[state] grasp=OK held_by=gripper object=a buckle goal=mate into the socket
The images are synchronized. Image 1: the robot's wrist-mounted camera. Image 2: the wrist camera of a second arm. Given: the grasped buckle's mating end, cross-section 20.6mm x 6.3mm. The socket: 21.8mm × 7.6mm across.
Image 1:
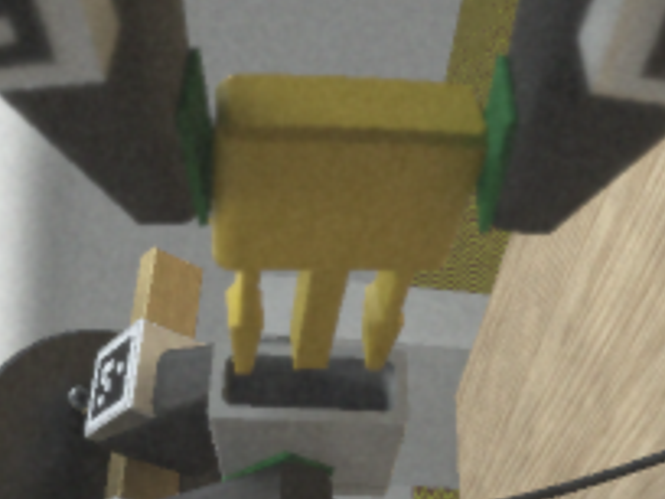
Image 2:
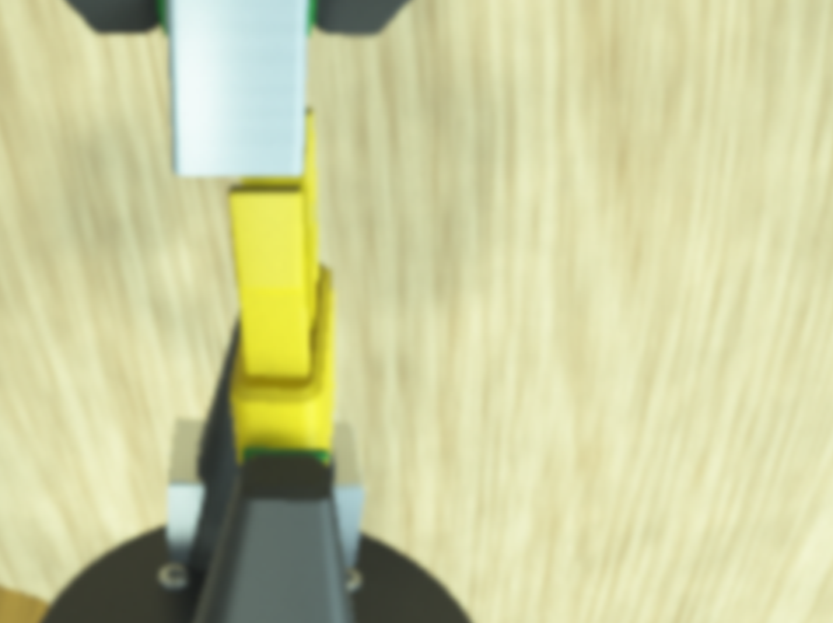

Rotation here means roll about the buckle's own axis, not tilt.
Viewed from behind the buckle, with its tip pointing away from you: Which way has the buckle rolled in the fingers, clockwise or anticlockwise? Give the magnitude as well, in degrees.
8 degrees anticlockwise
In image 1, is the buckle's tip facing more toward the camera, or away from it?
Away
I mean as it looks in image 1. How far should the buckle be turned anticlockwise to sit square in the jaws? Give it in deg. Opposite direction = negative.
-8
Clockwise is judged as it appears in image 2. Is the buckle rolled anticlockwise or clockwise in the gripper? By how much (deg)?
8 degrees clockwise
